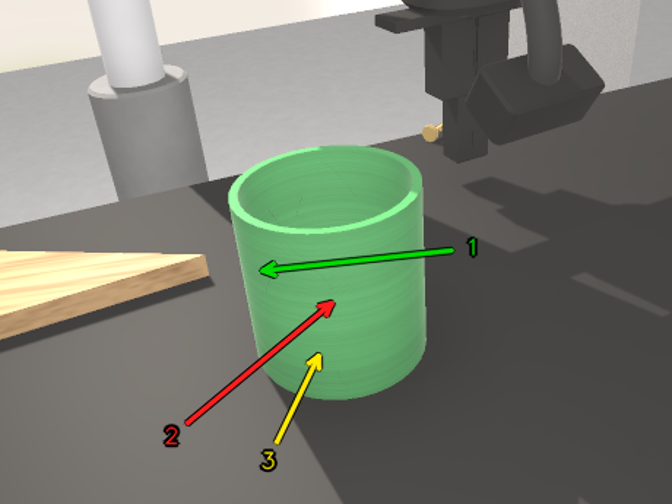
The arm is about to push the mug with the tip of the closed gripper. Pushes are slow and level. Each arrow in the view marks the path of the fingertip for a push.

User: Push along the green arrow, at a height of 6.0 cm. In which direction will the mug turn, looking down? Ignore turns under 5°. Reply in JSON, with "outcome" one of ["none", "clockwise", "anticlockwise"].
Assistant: {"outcome": "clockwise"}
